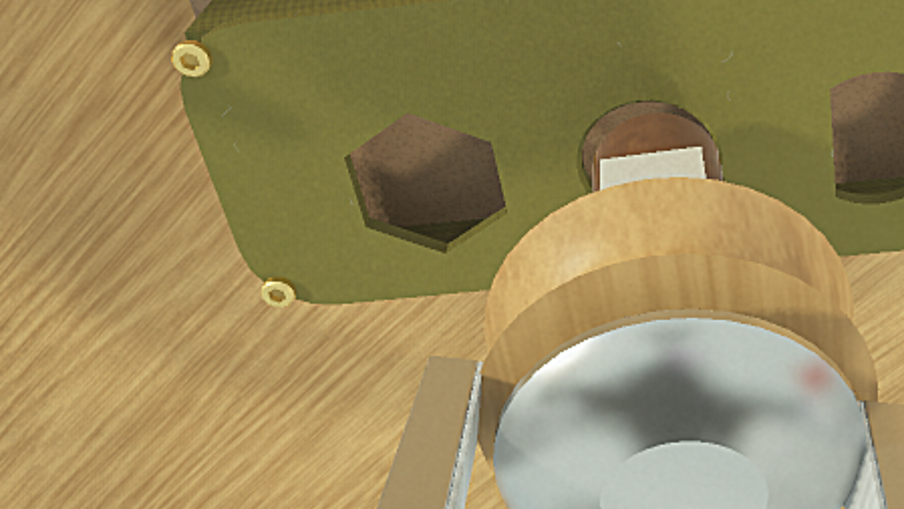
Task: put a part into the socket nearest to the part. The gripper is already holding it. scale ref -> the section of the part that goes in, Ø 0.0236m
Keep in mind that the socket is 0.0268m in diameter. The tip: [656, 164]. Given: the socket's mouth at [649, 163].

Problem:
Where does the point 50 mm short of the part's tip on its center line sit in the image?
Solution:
[672, 351]
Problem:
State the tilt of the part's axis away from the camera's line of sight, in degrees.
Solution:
34°
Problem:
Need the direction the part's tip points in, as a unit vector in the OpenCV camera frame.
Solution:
[-0.05, -0.50, 0.86]
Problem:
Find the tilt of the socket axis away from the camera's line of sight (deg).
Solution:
33°
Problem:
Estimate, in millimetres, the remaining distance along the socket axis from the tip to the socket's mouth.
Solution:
10.2 mm
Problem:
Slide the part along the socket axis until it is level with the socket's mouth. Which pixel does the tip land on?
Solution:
[657, 136]
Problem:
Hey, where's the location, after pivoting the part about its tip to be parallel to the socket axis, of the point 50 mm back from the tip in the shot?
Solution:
[654, 349]
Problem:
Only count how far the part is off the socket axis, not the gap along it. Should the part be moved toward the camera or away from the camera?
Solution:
away from the camera
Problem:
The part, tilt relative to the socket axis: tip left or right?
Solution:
left
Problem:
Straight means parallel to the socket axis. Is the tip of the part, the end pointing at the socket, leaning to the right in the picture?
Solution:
No
